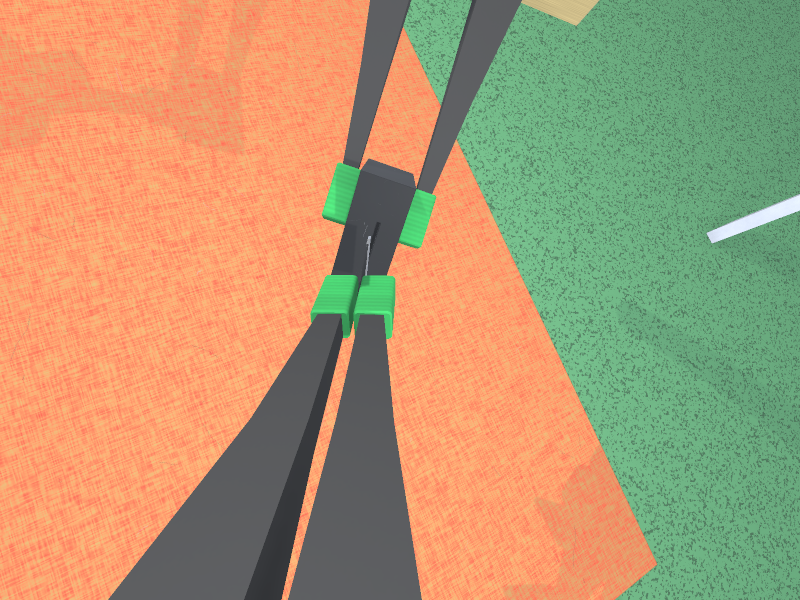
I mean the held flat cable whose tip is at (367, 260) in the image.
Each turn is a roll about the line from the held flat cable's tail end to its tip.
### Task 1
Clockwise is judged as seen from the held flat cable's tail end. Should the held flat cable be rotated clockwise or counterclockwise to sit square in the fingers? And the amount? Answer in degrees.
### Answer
7 degrees counterclockwise
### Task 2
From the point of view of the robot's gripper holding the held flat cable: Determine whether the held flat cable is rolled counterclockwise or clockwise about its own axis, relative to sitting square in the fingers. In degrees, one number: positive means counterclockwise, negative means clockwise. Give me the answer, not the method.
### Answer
-7
